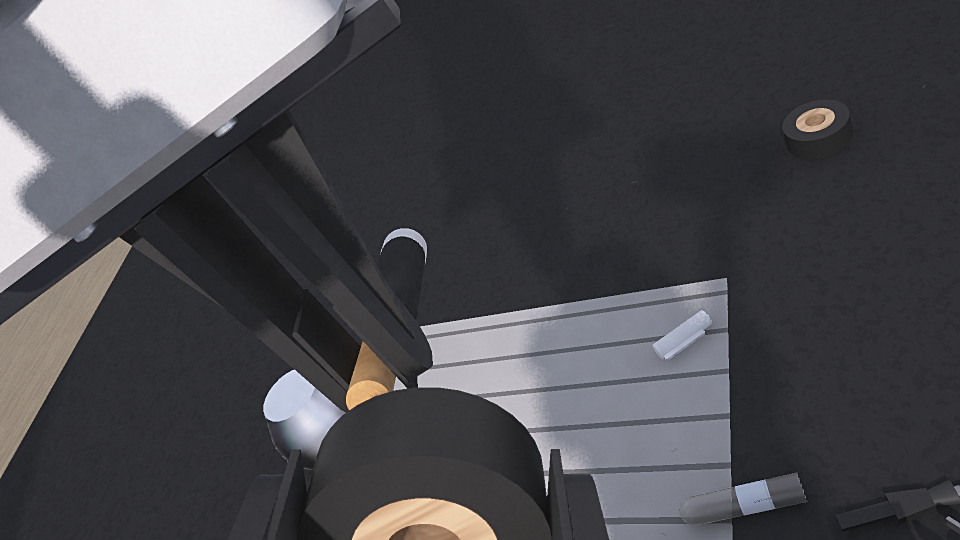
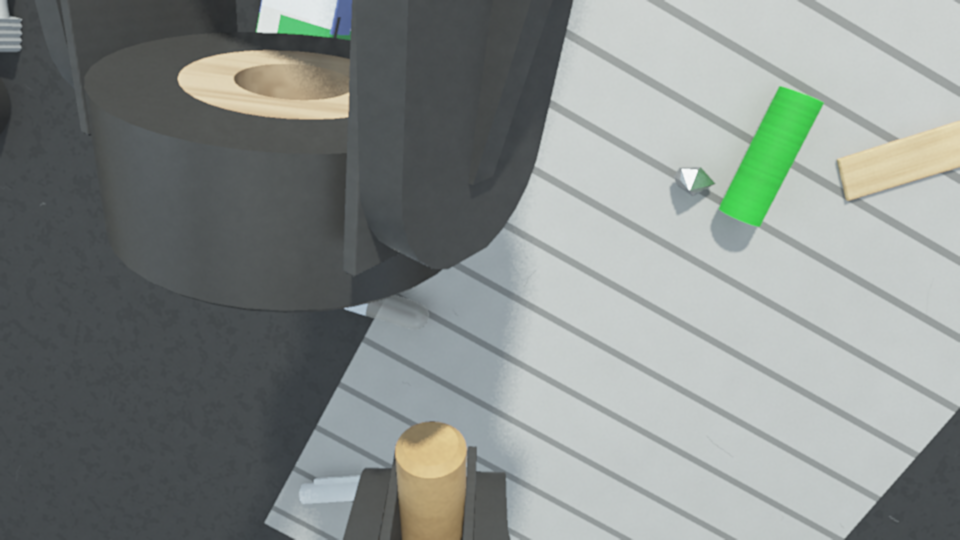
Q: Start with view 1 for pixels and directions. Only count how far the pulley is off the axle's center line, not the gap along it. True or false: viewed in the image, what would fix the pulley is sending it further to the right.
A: False
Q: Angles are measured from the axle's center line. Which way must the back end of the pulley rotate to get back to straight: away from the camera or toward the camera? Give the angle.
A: Toward the camera, 9°
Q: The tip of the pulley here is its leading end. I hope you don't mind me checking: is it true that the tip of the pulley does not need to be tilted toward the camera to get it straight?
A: Yes
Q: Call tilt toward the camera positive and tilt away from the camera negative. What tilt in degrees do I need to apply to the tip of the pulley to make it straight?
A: -9°
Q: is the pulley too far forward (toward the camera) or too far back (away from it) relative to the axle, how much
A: too far forward, 7.6 mm
